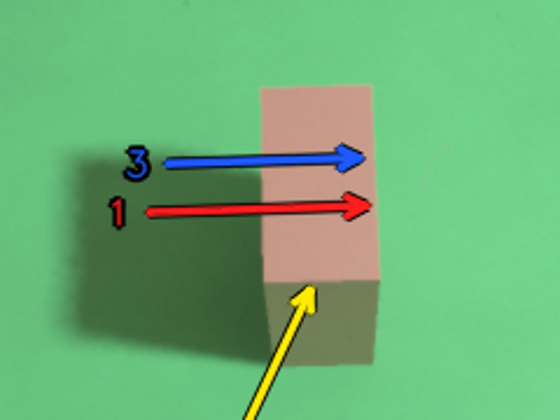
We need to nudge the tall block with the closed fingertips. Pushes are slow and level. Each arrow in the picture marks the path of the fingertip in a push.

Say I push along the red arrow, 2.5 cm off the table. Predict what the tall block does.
It slides, and turns clockwise by about 60° (seen from above).
